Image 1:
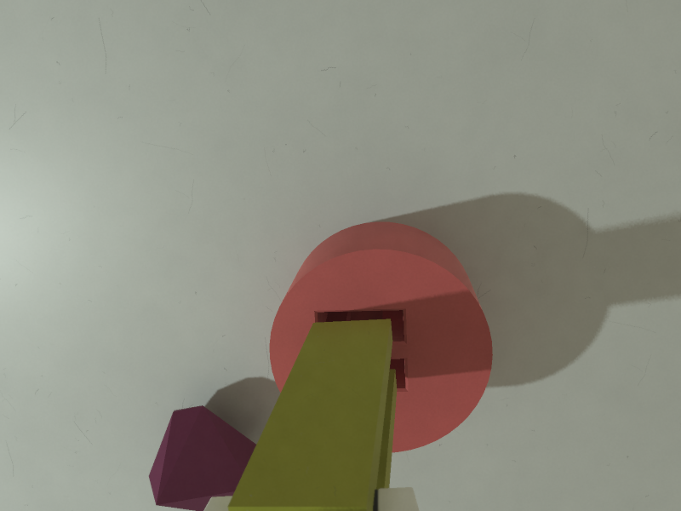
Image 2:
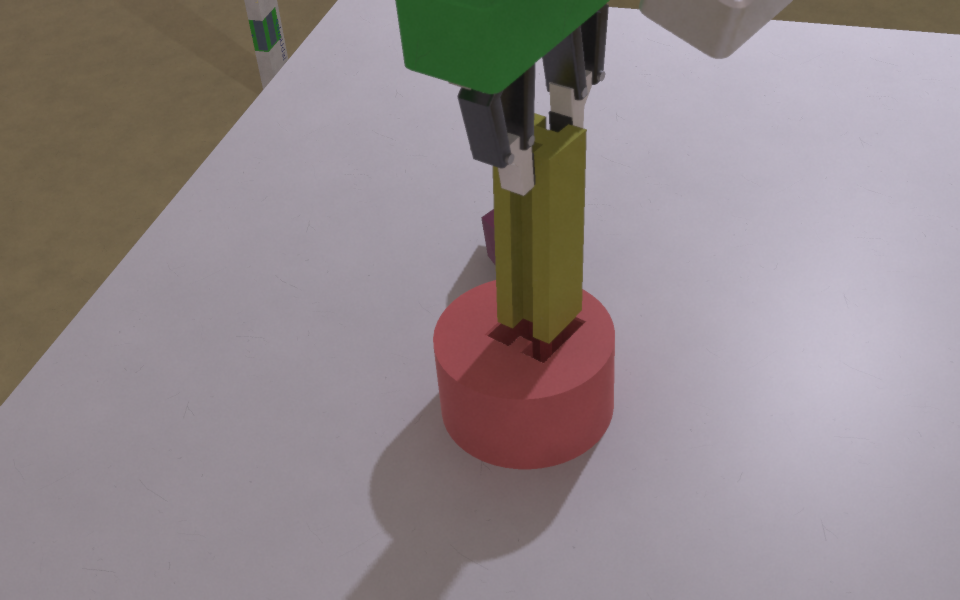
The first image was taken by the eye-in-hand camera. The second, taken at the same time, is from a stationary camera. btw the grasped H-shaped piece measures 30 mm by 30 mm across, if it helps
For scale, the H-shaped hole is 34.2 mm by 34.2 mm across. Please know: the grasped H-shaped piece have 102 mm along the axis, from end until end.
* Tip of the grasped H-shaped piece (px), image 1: (355, 356)
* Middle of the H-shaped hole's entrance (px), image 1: (361, 351)
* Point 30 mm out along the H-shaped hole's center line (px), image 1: (357, 388)
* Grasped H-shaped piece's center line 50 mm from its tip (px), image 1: (337, 429)
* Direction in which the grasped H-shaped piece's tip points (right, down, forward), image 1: [0.13, -0.28, 0.95]
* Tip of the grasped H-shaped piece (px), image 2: (539, 316)
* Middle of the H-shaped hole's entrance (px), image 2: (535, 328)
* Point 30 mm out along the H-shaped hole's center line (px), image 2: (533, 281)
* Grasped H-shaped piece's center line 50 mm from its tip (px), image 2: (539, 232)
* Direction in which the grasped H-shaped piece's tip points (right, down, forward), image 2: [0.03, 0.78, 0.62]
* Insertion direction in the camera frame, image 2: [0.06, 0.76, 0.65]
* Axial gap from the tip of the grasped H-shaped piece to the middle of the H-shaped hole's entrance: 7.2 mm
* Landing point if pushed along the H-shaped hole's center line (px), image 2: (540, 326)
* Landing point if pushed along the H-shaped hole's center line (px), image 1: (356, 348)
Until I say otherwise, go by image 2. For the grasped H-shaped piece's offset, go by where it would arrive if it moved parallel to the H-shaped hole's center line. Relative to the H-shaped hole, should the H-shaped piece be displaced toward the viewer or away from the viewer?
Toward the viewer
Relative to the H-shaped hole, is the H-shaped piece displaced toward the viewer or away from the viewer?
Away from the viewer
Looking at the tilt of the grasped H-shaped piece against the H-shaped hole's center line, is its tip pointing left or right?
Left
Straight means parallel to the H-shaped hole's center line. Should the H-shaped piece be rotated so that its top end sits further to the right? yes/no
no
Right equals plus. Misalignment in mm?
2.4 mm
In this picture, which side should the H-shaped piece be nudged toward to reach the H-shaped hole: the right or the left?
It should be nudged toward the left.
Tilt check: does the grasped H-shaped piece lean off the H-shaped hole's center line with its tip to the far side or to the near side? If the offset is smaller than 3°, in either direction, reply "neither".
neither
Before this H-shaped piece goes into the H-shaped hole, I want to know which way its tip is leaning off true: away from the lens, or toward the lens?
Toward the lens
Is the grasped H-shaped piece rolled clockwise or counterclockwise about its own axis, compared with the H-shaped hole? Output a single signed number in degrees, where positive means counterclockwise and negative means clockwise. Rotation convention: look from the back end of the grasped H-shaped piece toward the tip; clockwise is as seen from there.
3
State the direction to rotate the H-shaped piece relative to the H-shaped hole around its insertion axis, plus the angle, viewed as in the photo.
clockwise, 3°
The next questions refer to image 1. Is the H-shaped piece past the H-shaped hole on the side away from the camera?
No
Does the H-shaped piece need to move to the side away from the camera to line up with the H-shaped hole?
Yes
